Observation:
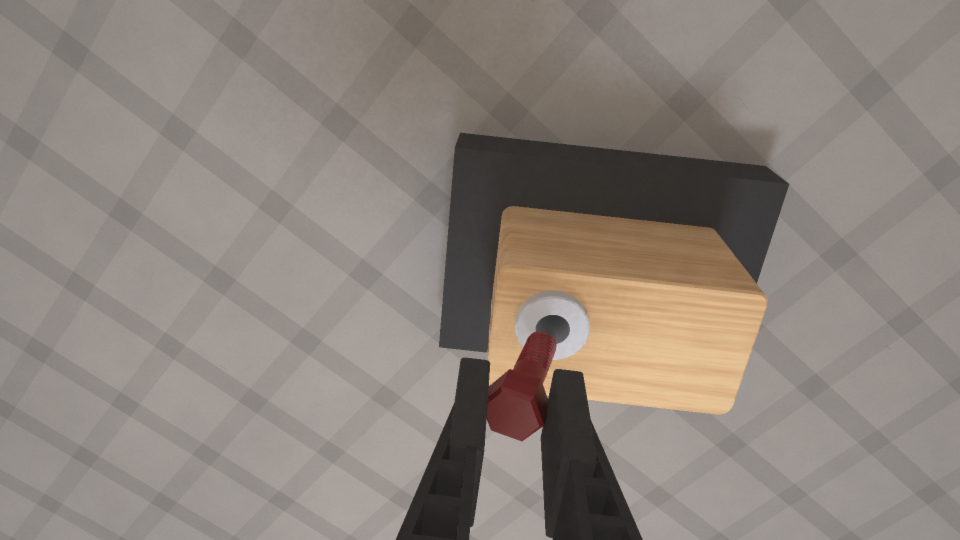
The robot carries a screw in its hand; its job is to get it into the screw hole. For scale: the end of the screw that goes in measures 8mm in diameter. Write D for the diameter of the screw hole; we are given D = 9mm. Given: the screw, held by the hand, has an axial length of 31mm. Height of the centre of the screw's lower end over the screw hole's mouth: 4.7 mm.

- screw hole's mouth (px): [552, 329]
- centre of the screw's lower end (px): [541, 344]
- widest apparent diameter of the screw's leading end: 30 px
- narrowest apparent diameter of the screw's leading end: 25 px
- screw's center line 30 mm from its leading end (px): [511, 414]
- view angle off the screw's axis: 33°
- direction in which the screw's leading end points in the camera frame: [0.30, -0.40, 0.87]
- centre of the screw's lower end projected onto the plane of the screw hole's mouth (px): [541, 334]
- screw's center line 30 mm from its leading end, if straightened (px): [546, 420]
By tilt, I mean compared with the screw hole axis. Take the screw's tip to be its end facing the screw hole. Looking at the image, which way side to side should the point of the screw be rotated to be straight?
Left
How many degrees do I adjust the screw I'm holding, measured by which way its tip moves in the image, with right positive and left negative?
-14°
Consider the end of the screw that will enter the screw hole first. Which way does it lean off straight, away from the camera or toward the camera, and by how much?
Away from the camera, 2°
